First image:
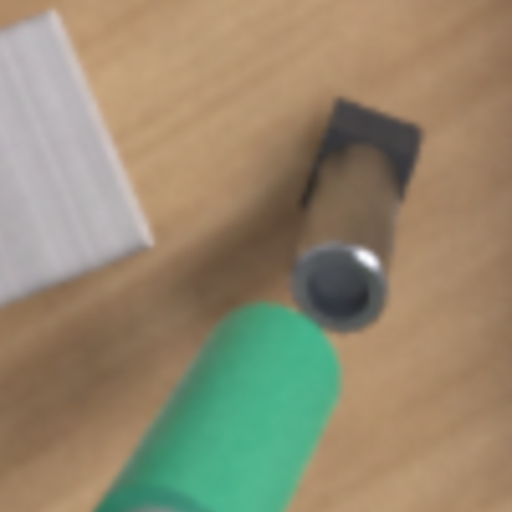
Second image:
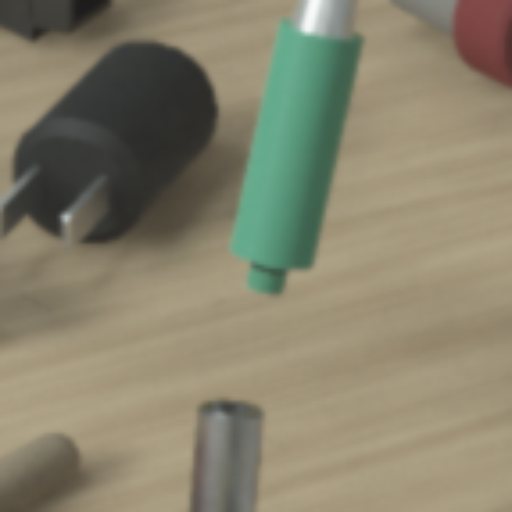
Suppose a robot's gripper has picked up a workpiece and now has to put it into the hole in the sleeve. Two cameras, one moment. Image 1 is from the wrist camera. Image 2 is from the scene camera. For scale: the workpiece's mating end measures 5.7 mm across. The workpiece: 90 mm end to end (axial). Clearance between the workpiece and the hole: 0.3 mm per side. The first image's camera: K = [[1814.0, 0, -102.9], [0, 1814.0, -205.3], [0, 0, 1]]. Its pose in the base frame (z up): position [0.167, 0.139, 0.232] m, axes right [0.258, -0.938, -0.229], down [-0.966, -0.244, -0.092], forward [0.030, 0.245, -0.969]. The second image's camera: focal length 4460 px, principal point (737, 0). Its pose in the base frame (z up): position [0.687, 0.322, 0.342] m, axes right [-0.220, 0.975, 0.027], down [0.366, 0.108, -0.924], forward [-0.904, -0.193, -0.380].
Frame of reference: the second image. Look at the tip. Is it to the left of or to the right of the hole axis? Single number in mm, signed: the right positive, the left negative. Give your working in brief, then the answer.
Tip at (264, 289), hole at (231, 407)
Gap along the axis ≈ 18.5 mm
Pushed straight in, it lands at (254, 413)
Its miss has a component of 23.1 px to the right
Scale that way ≈ 6.88 px/mm
Offset = 23.1 / 6.88 = 3.4 mm
So: +3.4
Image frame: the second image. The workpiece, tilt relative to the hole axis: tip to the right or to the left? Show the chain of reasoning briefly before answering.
Tip at (264, 289)
30 mm back along its center line: (308, 91)
If it were straight, that would be at (282, 86)
The difference has a component of 26.9 px to the right
At about 6.96 px/mm, that's 26.9 / 6.96 = 3.9 mm
Its tail end leans asin(3.9 / 30) = 7° that way, so its tip points to the left
So: Left
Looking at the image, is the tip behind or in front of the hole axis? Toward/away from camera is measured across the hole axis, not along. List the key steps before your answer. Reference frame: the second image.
The second image: tip at (264, 289), hole at (231, 407)
The first image: tip at (285, 346), hole at (338, 290)
Let g be the gap along the axis, d the offset away from the second image's camera, and s the offset to the right in the second image
s ≈ 3.4 mm
In the second image it looks 17.4 mm out along the axis: 0.97 g + 0.25 d = 17.4
In the first image it looks 6.2 mm out along the axis: 0.4 g + 0.89 d + 0.2 s = 6.2
Solving: g = 18.5 mm, d = -2.1 mm
So: In front
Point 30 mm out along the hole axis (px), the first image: (312, 429)
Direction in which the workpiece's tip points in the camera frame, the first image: [0.42, -0.14, 0.89]
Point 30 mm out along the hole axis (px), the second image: (248, 207)
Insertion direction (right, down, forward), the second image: [-0.10, 0.98, 0.15]
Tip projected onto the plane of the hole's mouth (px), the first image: (303, 269)
